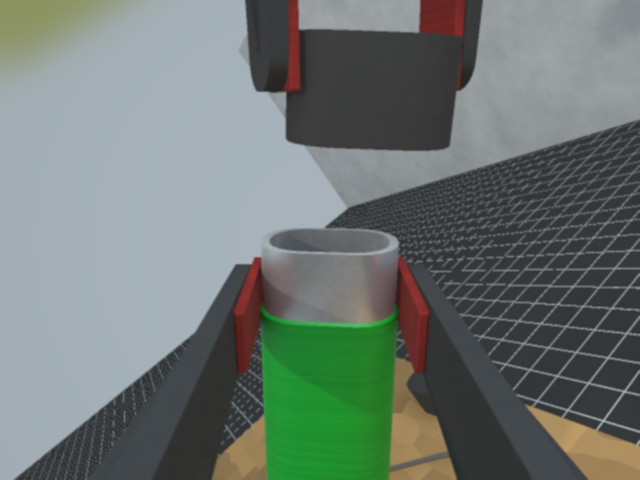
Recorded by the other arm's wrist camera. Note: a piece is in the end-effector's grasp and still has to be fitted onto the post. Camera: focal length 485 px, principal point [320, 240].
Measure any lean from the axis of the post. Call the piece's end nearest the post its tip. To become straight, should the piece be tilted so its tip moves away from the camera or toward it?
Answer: It should be tilted so its tip moves toward the camera.

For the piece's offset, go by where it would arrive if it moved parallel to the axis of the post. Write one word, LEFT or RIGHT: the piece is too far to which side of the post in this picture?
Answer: RIGHT

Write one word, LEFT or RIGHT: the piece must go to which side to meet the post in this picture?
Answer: LEFT

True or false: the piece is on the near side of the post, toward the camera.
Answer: True

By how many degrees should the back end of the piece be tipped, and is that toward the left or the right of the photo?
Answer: 2.1°, toward the left.

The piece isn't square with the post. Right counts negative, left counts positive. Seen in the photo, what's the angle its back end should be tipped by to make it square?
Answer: 2.1°

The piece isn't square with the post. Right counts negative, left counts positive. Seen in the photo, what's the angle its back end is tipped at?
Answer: -2.1°
